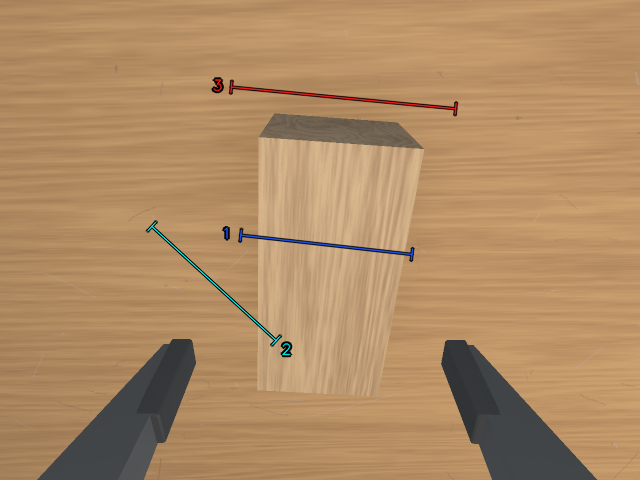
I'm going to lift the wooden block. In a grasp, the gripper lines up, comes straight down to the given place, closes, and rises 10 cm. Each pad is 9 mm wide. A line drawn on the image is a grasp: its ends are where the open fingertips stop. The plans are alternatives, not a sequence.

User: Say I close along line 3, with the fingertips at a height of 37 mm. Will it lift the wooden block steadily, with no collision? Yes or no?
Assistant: No

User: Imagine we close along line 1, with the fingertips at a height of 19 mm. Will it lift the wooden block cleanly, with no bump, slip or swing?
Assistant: Yes
